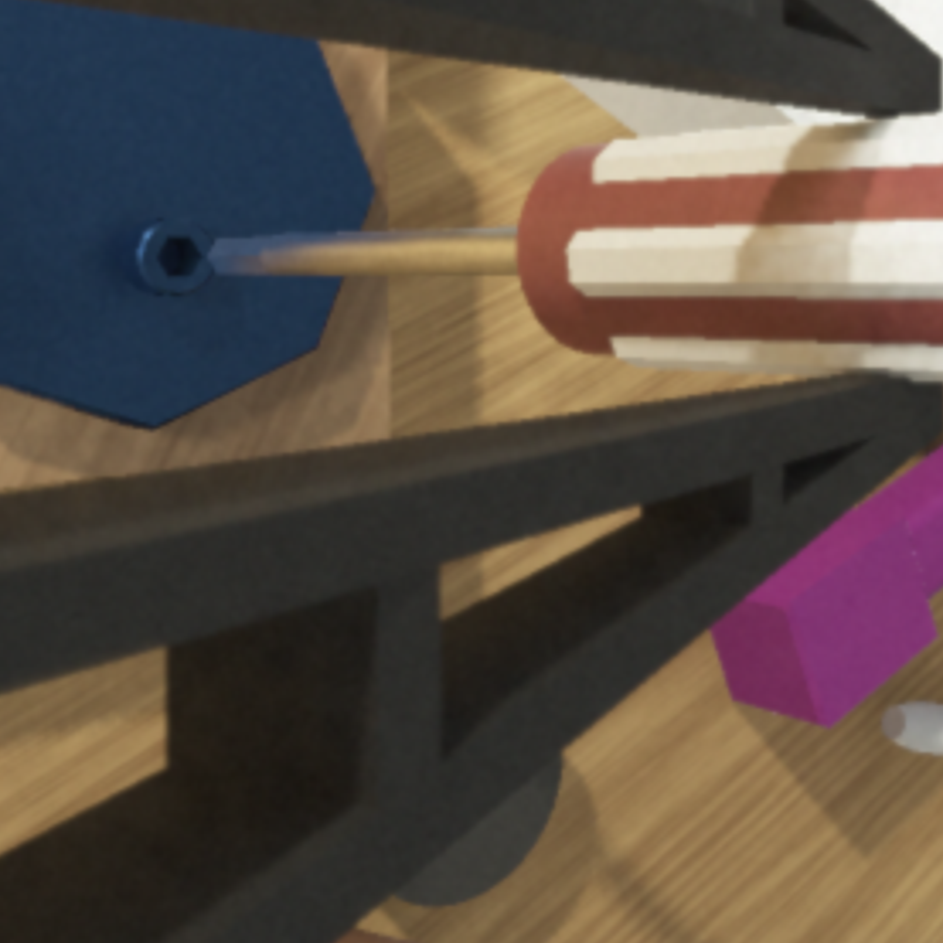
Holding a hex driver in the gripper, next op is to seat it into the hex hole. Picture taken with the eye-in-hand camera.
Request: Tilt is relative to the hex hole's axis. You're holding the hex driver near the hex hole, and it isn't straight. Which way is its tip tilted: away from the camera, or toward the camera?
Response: toward
